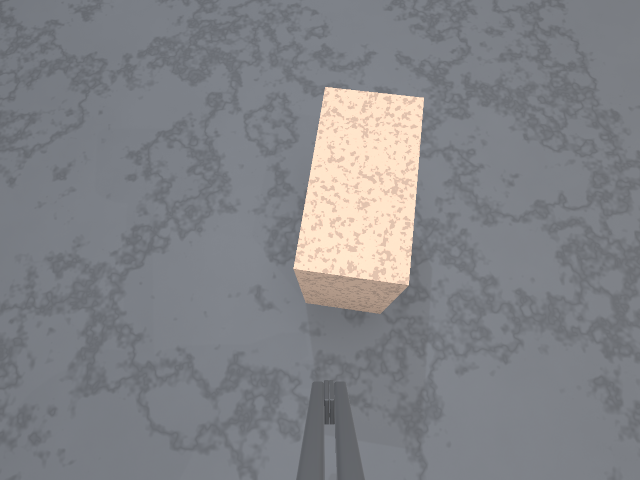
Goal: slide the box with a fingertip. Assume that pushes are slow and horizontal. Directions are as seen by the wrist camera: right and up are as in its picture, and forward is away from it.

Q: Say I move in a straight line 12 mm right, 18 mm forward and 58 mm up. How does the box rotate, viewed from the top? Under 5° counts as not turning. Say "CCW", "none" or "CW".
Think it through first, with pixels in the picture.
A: The push goes from [329, 391] to [350, 269].
In the picture, it goes mostly up.
The center of mass is at [356, 215]. Projected to the push's height, it's at [357, 208].
The push's line passes through the center of mass.
Pushing up, through the center of mass, slides it with almost no turn.
Answer: none

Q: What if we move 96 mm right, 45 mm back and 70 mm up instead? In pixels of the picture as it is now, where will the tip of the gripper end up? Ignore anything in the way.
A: [591, 250]

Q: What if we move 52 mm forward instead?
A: [327, 359]

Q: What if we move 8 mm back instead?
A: [329, 398]

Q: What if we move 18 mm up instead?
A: [329, 354]

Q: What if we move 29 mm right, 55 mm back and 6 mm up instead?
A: [416, 436]

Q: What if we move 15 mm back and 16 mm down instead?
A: [329, 441]

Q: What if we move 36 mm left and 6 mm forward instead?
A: [257, 387]
